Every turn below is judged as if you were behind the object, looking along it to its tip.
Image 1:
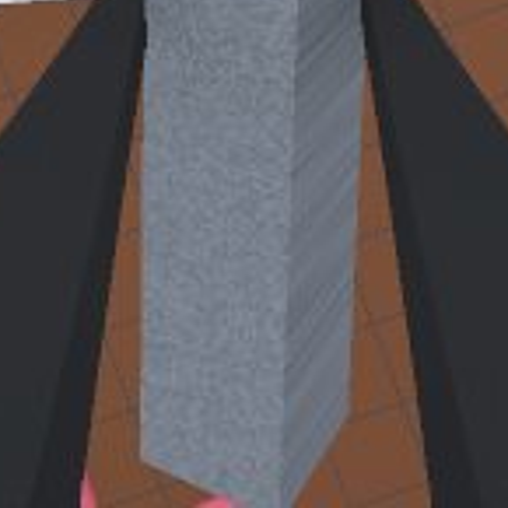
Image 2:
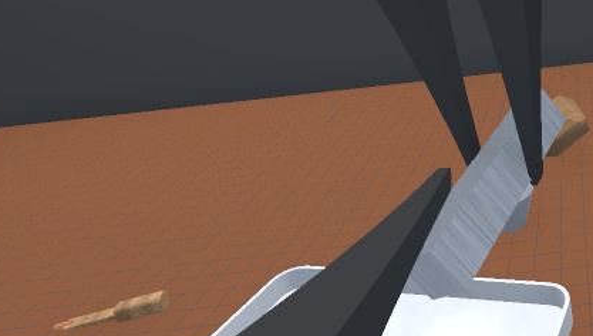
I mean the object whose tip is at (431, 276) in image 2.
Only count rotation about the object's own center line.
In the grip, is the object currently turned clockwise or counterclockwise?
clockwise
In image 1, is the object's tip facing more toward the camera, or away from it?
away
